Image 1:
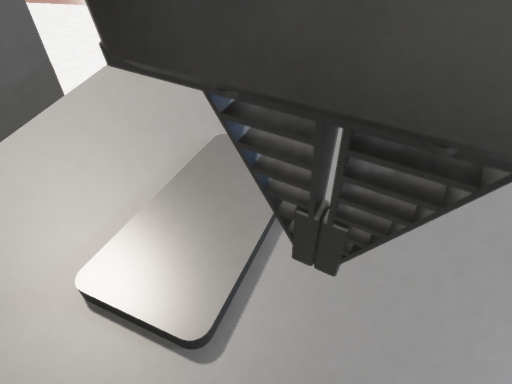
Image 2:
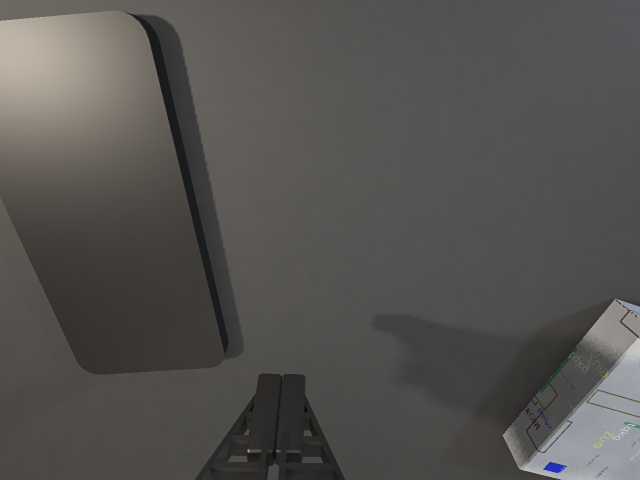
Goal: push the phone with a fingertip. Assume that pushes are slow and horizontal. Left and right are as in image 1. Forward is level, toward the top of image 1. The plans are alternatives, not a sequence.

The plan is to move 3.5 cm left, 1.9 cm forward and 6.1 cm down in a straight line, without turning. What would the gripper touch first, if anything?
The phone

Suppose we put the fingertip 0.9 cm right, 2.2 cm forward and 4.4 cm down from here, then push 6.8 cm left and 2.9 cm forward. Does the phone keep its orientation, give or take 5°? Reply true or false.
false

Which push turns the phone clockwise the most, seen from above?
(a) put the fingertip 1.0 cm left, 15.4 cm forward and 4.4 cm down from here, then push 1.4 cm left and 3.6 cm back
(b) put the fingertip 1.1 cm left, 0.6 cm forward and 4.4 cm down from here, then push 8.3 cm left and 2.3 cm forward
(b)

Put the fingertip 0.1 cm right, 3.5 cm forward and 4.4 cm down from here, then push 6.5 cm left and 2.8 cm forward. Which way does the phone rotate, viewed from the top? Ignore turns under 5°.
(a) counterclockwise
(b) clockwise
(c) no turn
b

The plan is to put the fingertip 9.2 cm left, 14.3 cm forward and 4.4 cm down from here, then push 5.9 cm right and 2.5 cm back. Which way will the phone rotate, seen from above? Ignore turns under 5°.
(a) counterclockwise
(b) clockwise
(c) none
b

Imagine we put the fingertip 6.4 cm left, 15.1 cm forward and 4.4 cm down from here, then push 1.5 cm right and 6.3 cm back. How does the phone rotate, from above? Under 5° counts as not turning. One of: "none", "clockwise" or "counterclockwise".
clockwise

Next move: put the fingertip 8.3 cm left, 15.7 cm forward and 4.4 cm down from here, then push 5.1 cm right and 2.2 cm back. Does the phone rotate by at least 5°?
Yes
